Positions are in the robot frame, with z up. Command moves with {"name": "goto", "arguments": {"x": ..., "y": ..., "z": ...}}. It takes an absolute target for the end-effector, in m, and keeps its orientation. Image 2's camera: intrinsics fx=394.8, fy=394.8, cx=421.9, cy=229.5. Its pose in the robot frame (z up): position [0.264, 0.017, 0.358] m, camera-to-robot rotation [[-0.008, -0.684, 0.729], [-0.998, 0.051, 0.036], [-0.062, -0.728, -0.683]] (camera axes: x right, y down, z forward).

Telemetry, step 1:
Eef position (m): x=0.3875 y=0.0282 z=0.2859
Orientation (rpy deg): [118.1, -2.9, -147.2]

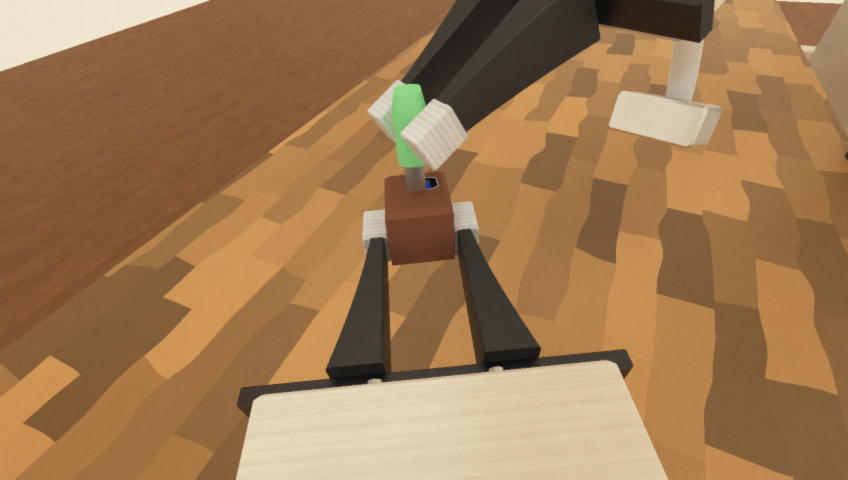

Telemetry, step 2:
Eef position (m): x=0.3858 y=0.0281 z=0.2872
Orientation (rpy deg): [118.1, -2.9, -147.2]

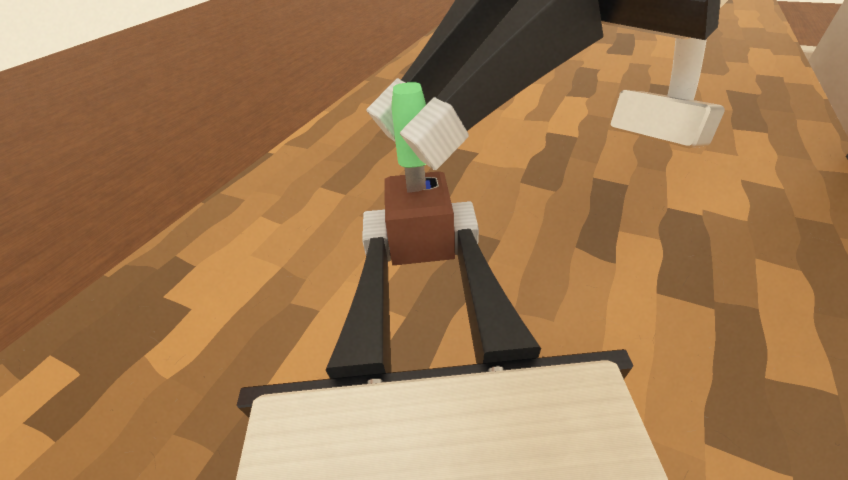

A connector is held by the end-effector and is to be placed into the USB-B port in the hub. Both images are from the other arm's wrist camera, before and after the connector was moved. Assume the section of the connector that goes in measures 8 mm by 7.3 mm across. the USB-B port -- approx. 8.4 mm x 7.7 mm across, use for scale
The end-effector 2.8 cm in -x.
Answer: {"name": "goto", "arguments": {"x": 0.3578, "y": 0.0281, "z": 0.2872}}
